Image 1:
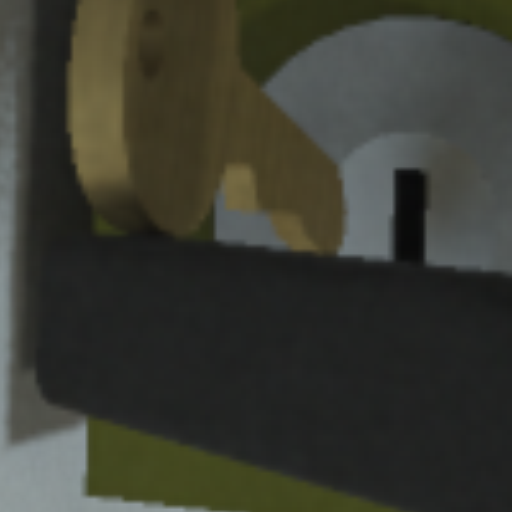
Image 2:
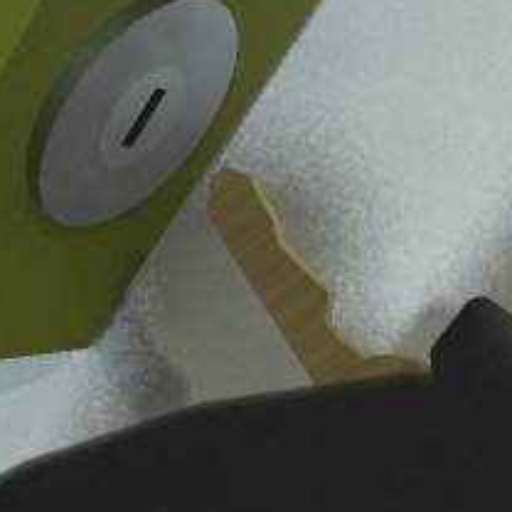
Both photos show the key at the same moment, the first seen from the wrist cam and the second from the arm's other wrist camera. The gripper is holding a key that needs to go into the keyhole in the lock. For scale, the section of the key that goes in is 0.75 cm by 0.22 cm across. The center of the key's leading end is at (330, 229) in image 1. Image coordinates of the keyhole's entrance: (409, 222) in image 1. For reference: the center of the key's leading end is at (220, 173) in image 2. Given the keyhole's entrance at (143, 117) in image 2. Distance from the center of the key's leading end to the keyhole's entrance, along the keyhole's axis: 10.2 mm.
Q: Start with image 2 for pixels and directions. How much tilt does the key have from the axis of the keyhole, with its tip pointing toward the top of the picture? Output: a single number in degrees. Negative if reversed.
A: 16.5
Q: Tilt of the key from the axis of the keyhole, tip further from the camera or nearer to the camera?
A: Nearer
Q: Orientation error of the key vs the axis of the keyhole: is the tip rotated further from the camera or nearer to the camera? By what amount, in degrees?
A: Nearer, 4.5°
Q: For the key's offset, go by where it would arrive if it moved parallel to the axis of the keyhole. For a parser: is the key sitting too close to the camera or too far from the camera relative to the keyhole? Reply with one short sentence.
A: It is too far from the camera.
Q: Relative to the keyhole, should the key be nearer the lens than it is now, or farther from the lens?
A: Nearer
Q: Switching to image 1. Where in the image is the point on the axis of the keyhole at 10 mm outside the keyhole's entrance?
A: (371, 228)
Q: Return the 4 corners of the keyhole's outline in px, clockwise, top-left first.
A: (394, 168), (427, 170), (424, 276), (390, 273)
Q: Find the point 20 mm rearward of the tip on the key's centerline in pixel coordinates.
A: (243, 150)
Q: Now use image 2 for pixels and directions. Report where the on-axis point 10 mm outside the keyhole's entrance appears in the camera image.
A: (206, 172)
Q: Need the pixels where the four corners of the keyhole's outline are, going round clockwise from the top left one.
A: (156, 87), (167, 90), (131, 147), (119, 145)
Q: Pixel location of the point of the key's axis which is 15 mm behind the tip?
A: (289, 282)
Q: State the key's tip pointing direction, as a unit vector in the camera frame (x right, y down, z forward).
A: [-0.54, -0.84, 0.04]
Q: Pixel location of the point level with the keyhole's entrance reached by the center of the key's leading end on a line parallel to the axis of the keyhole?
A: (157, 119)
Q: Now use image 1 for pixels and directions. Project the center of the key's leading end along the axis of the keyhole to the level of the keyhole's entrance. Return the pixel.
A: (370, 222)
